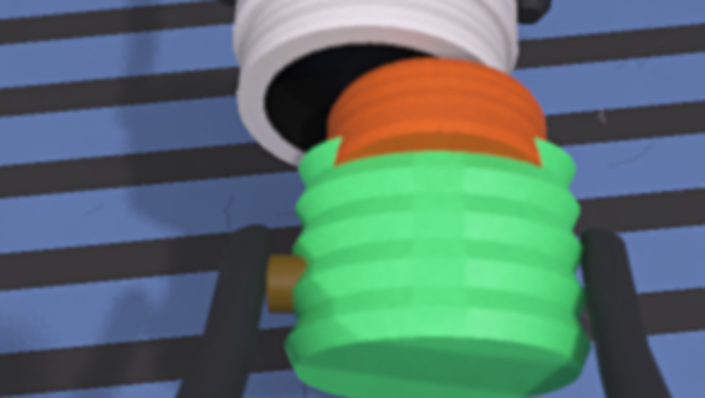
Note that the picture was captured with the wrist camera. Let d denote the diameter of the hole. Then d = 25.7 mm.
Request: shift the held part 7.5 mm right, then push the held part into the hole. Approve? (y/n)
No. That move goes the wrong way. Shift the held part 7.5 mm left. Then slide it straight in.

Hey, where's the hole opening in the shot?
(372, 110)

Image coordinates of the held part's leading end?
(436, 120)

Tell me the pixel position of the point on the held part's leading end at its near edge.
(440, 58)

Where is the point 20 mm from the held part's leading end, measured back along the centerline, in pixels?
(437, 275)

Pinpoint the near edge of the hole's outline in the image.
(372, 42)

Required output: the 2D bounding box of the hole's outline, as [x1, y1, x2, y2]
[263, 42, 482, 168]

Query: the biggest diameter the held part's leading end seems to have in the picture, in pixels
204 px

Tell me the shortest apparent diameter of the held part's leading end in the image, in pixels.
116 px

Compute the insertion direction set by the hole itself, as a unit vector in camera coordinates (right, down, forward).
[0.01, -0.78, 0.63]

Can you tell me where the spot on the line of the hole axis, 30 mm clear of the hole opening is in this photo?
(362, 351)

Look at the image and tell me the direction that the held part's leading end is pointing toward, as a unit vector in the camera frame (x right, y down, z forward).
[0.01, -0.78, 0.62]

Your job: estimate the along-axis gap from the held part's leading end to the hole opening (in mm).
1.4 mm

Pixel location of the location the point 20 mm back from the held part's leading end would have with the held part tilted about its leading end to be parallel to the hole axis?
(436, 275)

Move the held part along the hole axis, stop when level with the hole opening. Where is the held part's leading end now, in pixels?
(436, 110)
